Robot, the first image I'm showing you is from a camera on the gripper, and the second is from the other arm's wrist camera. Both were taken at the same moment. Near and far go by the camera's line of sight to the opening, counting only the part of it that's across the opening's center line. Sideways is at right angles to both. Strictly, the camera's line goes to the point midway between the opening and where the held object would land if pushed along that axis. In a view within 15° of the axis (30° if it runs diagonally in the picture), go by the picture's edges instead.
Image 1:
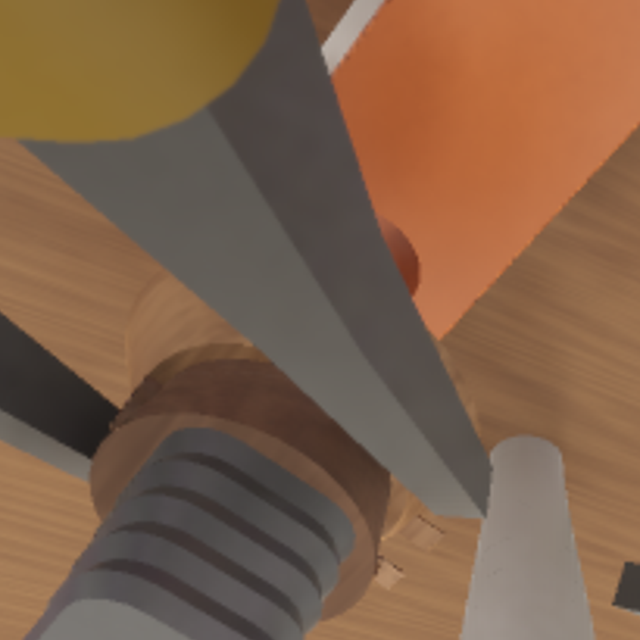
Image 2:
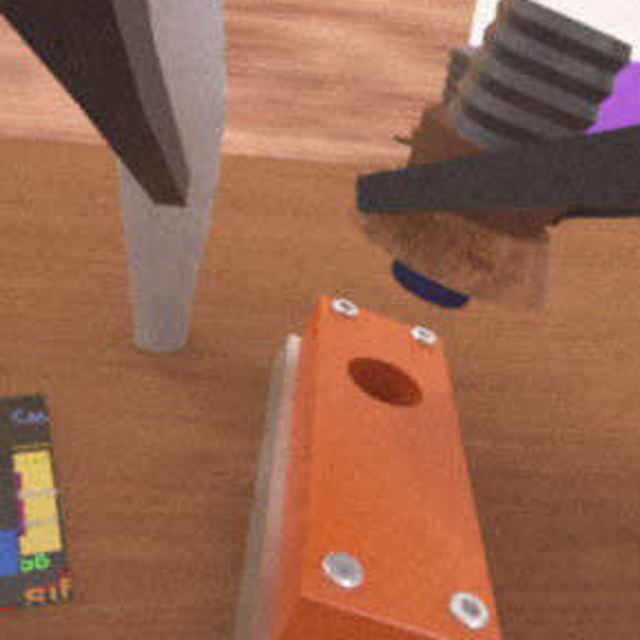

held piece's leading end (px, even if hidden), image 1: (328, 359)
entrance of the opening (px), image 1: (358, 261)
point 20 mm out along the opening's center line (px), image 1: (314, 348)
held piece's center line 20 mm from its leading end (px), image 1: (268, 465)
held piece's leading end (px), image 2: (427, 287)
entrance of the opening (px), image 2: (384, 381)
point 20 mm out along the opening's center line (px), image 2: (425, 299)
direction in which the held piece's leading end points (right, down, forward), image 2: [-0.38, 0.85, 0.37]
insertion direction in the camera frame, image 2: [-0.35, 0.85, 0.40]
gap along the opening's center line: 24.0 mm
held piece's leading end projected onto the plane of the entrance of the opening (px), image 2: (378, 387)
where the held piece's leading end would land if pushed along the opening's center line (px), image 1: (381, 252)

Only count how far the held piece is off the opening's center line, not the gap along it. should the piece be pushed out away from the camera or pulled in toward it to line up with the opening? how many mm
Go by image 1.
pushed out away from the camera, 3.0 mm

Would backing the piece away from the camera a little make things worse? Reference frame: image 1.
No

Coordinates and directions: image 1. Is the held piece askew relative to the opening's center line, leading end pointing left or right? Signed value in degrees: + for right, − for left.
2

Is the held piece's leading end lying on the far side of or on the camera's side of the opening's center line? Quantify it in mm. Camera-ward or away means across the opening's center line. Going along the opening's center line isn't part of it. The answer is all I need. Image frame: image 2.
3.6 mm to the camera's side

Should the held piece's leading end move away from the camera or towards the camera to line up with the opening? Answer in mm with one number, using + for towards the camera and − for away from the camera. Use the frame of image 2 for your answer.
-3.6
